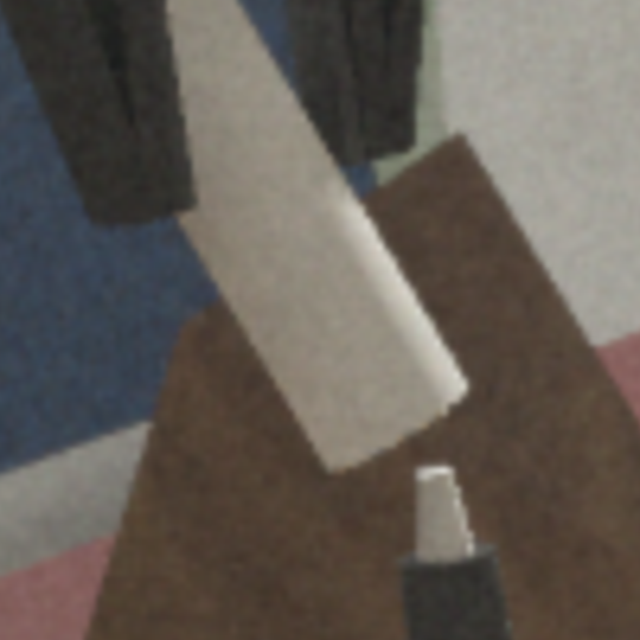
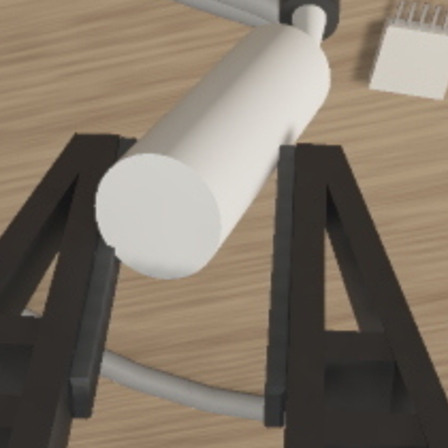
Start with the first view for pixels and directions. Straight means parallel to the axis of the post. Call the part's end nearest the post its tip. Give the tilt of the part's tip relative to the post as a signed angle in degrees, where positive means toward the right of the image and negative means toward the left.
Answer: +22°
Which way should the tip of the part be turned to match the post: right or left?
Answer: Left
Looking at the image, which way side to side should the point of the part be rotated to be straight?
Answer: Left
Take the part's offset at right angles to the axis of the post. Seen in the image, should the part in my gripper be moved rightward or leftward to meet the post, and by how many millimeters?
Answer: Rightward, 1.9 mm
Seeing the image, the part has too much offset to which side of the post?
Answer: The left
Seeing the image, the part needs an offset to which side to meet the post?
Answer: The right
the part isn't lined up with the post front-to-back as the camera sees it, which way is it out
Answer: forward, toward the camera
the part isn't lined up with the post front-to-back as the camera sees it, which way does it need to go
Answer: back, away from the camera
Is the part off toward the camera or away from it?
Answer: toward
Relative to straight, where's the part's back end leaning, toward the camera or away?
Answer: It's leaning away from the camera.
